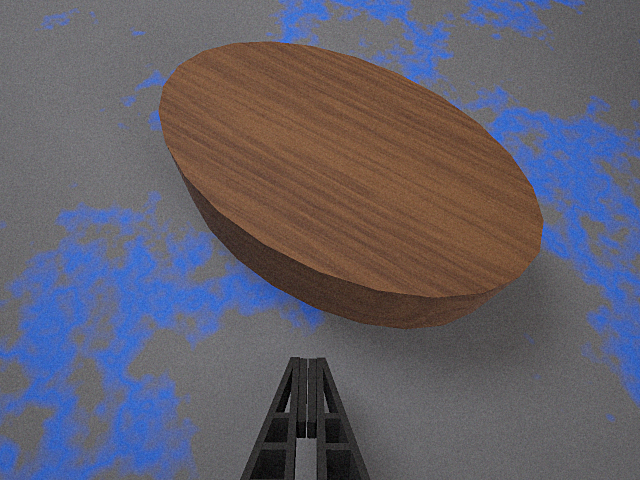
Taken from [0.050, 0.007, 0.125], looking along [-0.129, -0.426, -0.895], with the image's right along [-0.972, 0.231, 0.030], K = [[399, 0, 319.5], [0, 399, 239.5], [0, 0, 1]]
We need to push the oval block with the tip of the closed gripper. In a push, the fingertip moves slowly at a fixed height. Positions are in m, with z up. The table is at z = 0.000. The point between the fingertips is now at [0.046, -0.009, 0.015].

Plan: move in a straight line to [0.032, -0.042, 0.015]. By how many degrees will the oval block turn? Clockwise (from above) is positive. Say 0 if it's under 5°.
0

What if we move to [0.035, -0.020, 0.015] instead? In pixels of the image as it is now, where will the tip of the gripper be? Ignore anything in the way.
[336, 319]

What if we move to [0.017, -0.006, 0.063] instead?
[485, 299]
